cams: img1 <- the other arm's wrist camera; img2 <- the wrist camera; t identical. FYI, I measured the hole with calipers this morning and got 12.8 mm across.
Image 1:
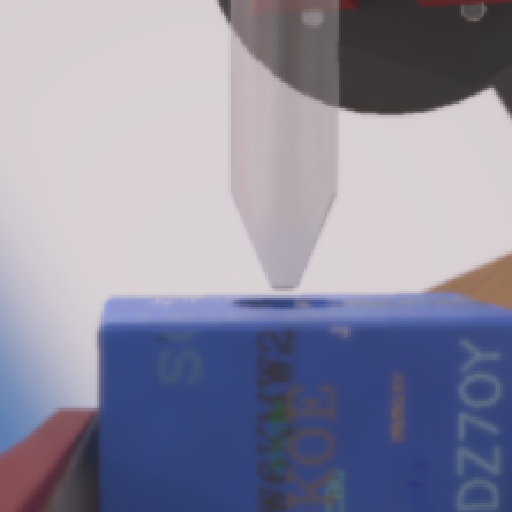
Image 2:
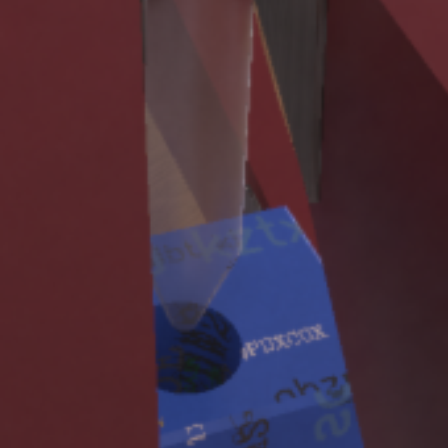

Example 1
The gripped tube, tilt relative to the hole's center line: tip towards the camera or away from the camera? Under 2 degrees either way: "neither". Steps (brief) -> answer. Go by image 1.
If it were straight, the gripped tube would be seen about 85° from end-on
It's seen about 85° from end-on
Its back end leans 85 - 85 = 0°
Answer: neither
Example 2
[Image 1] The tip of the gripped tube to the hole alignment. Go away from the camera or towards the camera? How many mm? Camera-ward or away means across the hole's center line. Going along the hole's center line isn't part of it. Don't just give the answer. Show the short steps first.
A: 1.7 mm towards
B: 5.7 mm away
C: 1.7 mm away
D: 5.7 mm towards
Image 1: tip at [283, 288], hole at [287, 302]
Image 2: tip at [183, 320], hole at [183, 345]
Let g be the gap along the axis, d the offset away from image 1's camera, and s the offset to the right in image 1
s ≈ -0.4 mm
In image 1 it looks 1.6 mm out along the axis: 1.0 g + 0.1 d = 1.6
In image 2 it looks 2.5 mm out along the axis: 0.72 g - 0.68 d - 0.18 s = 2.5
Solving: g = 1.8 mm, d = -1.7 mm
Answer: C
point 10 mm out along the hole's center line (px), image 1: [287, 213]
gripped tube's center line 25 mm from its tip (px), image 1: [284, 57]
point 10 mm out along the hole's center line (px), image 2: [186, 270]
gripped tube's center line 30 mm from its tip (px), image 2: [192, 83]
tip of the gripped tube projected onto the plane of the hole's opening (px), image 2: [183, 333]
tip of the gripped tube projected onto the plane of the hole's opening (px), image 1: [283, 304]
